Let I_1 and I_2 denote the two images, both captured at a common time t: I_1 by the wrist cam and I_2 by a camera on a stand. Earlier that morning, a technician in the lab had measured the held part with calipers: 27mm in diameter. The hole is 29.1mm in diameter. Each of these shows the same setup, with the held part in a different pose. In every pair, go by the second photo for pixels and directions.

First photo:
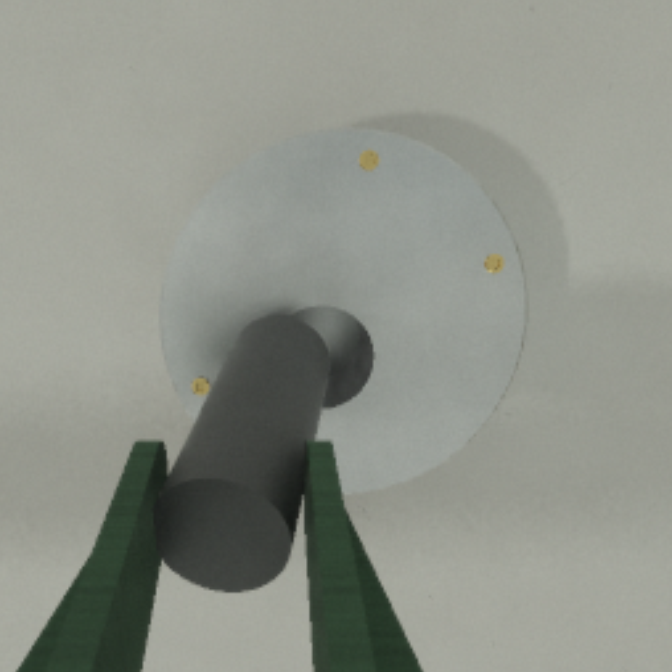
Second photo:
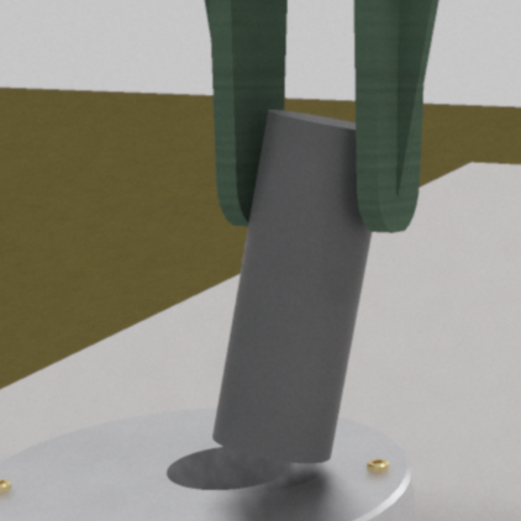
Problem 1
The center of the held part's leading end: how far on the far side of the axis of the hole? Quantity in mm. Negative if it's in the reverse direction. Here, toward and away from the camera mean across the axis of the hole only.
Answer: -6
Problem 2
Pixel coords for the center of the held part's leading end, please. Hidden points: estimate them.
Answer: (271, 447)
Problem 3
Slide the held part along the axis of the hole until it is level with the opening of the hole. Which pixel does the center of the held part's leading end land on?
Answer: (273, 472)
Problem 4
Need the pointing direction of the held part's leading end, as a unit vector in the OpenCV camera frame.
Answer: [-0.18, 0.97, 0.19]
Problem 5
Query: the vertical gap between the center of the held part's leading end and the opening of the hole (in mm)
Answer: 6 mm

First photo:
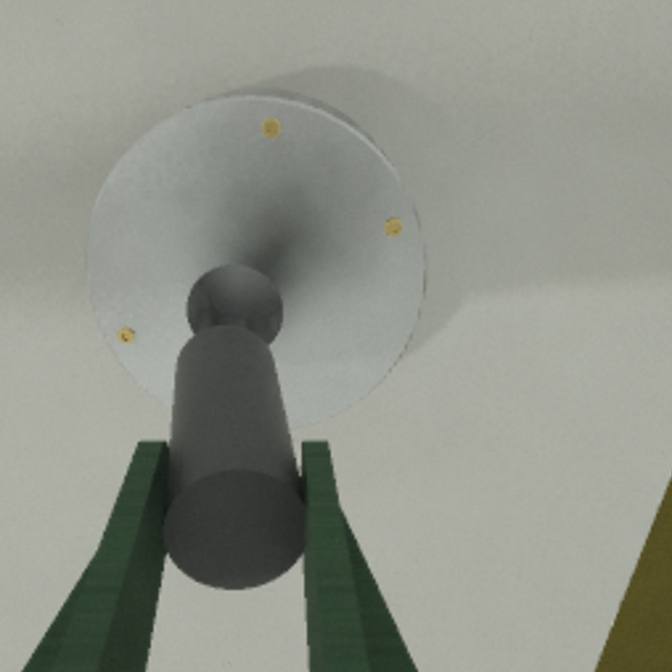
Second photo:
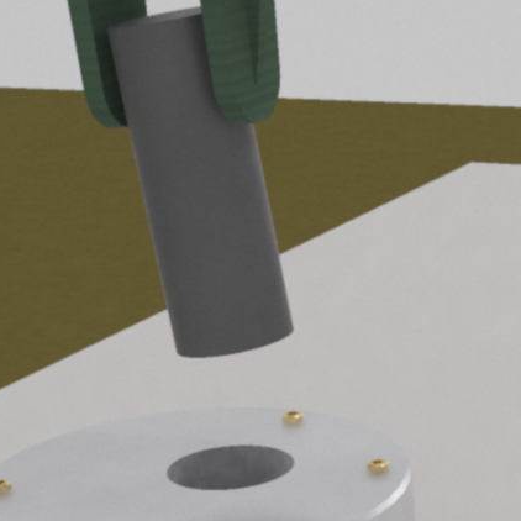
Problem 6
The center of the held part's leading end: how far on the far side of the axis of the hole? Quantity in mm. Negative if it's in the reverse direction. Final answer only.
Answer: +6
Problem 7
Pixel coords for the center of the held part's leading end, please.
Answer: (235, 340)
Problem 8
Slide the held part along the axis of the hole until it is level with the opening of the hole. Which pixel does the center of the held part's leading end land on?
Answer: (245, 456)
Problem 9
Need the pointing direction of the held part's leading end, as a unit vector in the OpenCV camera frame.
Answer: [0.18, 0.95, 0.26]
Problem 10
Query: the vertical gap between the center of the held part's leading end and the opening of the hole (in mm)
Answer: 28 mm
